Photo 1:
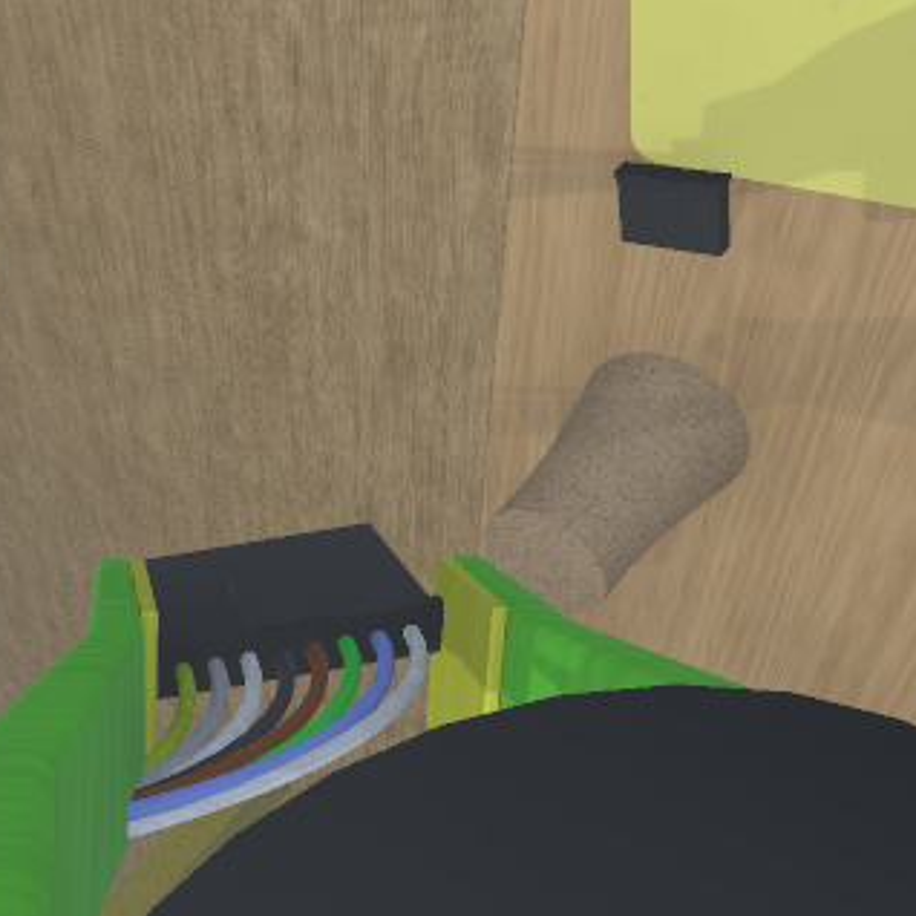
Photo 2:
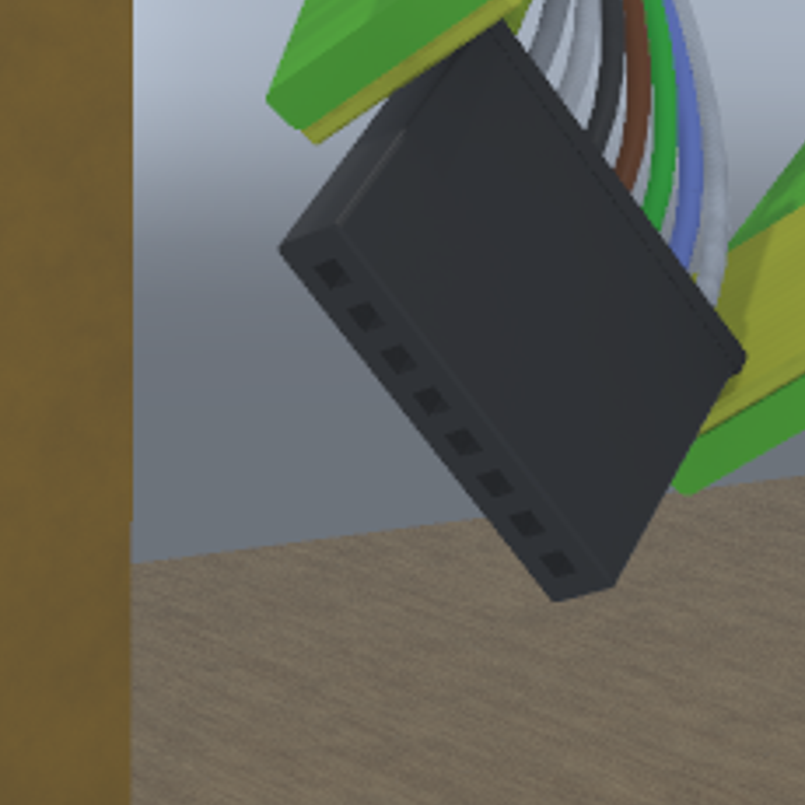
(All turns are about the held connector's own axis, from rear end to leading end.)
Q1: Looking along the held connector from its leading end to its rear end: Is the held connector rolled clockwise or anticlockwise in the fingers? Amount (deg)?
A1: 7° clockwise
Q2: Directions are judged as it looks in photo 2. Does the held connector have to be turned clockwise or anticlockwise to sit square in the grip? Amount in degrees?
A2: 7° anticlockwise
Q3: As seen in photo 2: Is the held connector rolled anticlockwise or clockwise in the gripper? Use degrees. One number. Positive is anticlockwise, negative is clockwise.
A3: -7
